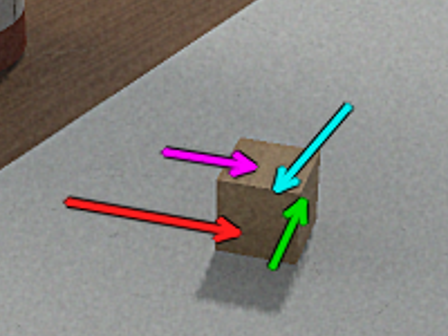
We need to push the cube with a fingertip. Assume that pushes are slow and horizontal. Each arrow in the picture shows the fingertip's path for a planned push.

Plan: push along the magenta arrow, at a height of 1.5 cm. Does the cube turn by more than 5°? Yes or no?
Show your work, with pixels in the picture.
The push goes from (166, 152) to (252, 166).
In the picture, it goes mostly right.
The center of mass is at (267, 200). Projected to the push's height, it's at (268, 191).
The push's line passes above the center of mass.
Pushing right, above the center of mass, turns it clockwise.
Answer: Yes
